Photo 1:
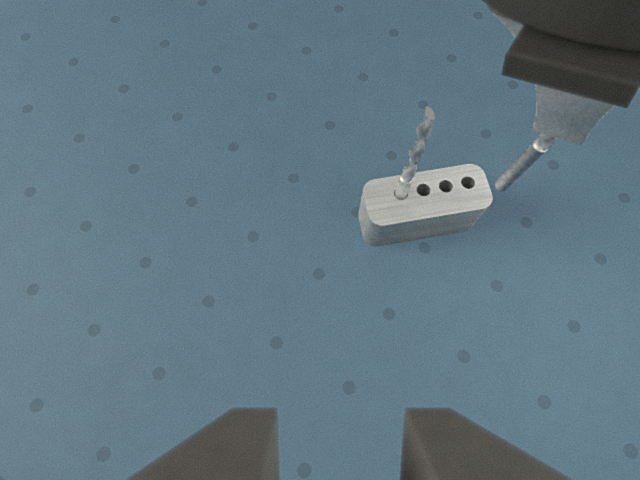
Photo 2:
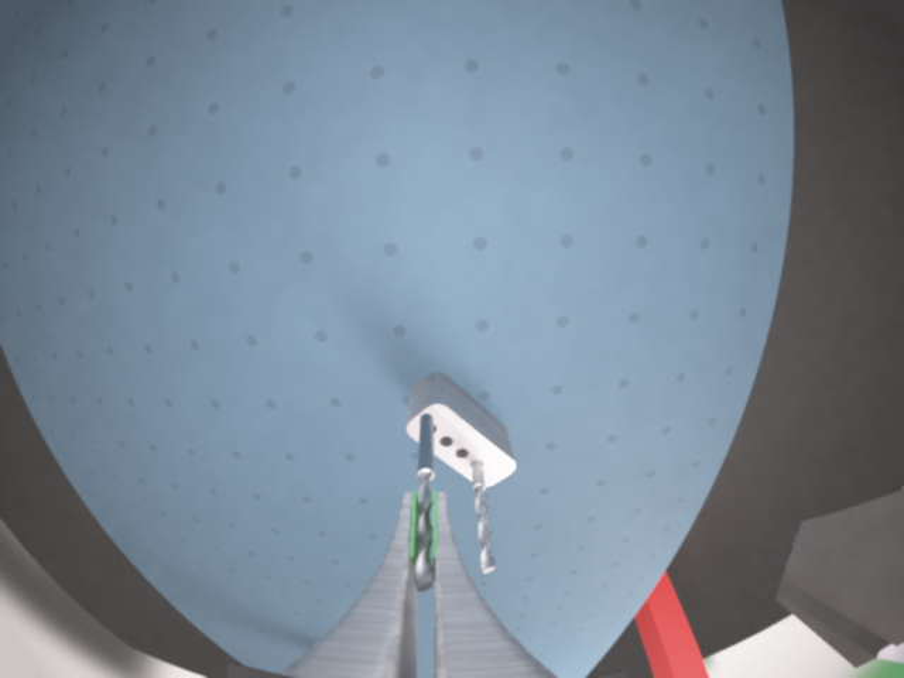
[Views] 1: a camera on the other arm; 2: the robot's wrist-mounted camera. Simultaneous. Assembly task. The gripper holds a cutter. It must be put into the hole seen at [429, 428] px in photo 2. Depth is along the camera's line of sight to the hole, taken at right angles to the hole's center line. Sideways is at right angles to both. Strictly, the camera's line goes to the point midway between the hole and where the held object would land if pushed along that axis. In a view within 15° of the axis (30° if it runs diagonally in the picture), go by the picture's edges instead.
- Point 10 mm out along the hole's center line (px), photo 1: (474, 171)

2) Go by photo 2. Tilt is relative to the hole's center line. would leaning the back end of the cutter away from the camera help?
yes

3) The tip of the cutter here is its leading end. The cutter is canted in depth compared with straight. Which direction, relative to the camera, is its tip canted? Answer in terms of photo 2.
Away from the camera
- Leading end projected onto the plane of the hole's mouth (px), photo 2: (427, 406)
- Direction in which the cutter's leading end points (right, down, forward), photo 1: [-0.03, 0.31, 0.95]
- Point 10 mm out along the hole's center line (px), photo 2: (429, 443)
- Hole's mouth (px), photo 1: (468, 182)
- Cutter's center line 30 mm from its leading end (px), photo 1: (534, 152)
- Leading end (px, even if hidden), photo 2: (426, 418)
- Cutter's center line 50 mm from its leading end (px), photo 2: (425, 506)
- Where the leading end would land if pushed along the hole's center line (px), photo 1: (493, 195)
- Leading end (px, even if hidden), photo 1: (500, 185)

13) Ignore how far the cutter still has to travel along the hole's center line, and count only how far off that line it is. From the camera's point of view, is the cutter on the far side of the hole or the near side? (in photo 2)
The near side

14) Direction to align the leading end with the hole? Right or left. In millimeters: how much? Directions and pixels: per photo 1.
Left, 13 mm

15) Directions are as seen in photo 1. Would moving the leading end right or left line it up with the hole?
Left
